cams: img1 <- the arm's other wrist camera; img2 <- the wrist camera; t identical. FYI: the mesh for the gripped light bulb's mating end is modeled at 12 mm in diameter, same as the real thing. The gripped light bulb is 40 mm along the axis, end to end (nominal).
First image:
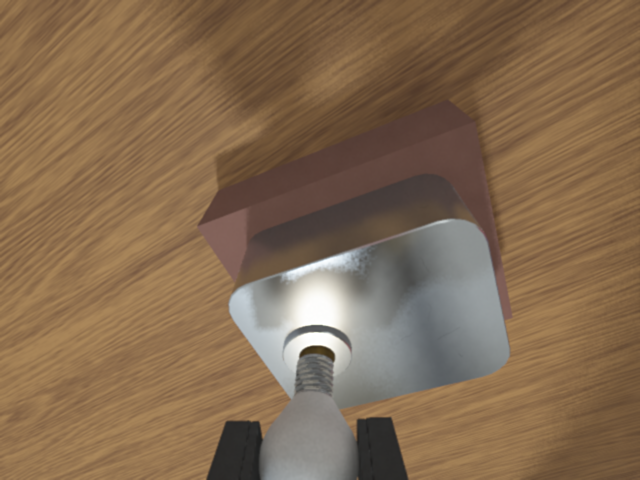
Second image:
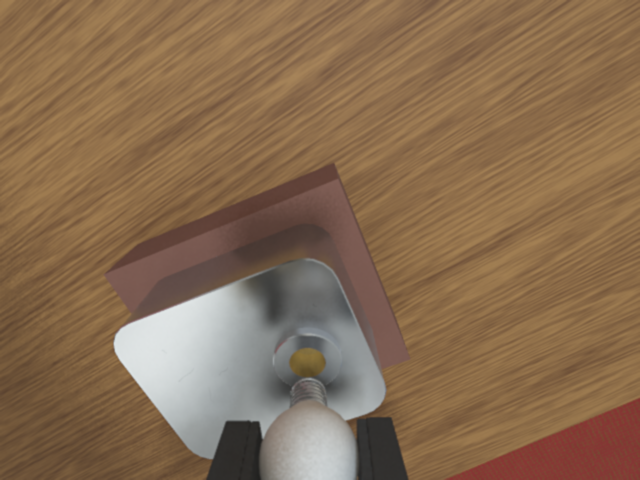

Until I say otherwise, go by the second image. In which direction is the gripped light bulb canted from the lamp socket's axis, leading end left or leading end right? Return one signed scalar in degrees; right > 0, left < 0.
-1

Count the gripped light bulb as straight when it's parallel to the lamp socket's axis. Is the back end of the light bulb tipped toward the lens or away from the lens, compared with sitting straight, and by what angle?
Toward the lens, 10°

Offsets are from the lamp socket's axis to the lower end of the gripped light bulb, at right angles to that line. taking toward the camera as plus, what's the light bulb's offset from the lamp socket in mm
-6 mm

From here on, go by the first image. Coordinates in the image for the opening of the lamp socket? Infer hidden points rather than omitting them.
(317,357)

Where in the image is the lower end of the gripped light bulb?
(315,363)

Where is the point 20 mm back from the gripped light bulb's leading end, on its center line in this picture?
(311,429)

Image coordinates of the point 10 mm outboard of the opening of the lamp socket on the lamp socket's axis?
(316,382)

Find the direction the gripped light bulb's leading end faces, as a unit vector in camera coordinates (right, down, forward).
[0.05, -0.67, 0.74]

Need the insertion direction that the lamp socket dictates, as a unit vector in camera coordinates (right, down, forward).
[0.02, -0.54, 0.84]

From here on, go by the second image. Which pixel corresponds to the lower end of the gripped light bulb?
(308,392)

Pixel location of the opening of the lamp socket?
(307,362)

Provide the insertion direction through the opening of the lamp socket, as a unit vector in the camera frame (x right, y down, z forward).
[-0.01, -0.38, 0.92]

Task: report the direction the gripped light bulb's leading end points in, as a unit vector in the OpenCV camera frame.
[-0.04, -0.22, 0.97]

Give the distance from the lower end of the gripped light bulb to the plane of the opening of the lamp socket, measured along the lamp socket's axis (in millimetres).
7

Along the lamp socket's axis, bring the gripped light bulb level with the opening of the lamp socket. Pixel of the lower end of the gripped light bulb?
(308,376)

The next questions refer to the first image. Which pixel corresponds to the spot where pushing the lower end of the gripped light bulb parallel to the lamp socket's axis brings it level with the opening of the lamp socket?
(316,345)
